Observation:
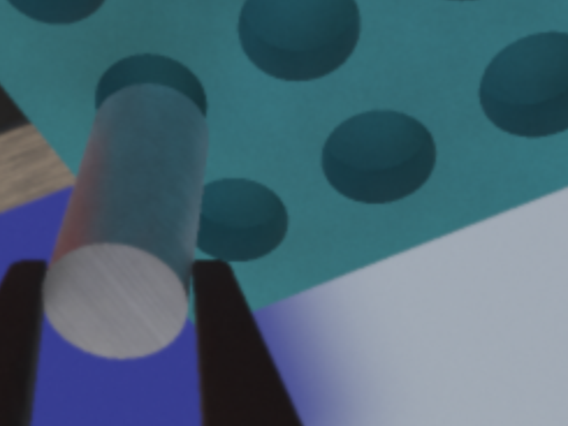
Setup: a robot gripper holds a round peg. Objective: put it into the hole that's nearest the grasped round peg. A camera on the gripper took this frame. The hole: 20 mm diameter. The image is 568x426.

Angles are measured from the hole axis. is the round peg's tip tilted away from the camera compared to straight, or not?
yes

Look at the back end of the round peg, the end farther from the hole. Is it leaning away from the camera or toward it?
Toward it

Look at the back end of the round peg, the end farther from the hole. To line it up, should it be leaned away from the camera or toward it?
Away

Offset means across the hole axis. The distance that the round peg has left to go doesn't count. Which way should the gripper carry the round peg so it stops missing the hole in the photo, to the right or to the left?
It should carry it to the left.

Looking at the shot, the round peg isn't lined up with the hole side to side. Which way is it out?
Right

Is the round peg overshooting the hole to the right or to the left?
right
